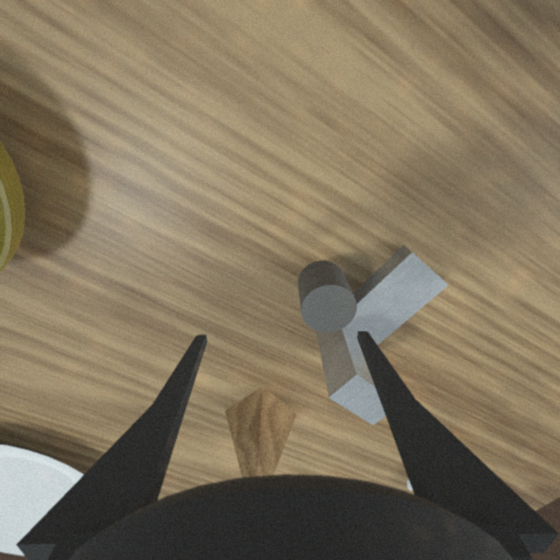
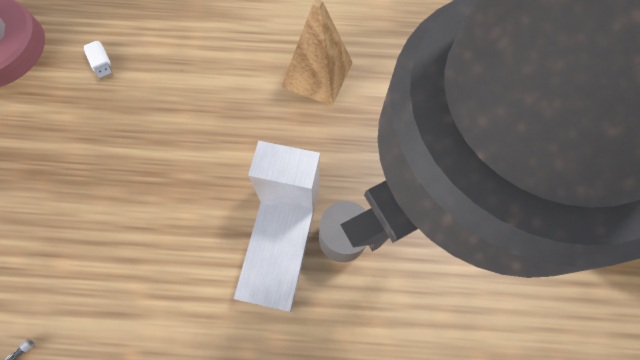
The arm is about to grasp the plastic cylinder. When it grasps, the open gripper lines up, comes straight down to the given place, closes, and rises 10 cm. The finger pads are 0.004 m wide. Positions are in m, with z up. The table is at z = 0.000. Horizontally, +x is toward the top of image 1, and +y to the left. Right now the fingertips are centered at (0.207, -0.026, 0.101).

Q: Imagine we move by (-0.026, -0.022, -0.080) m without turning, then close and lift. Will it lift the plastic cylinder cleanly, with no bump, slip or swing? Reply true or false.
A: true

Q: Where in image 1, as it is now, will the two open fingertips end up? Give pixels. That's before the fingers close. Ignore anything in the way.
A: (265, 297) and (358, 295)

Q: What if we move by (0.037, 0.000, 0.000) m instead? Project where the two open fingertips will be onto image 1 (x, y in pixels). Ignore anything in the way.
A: (196, 259) and (368, 255)

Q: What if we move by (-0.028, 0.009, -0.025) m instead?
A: (205, 351) and (325, 348)
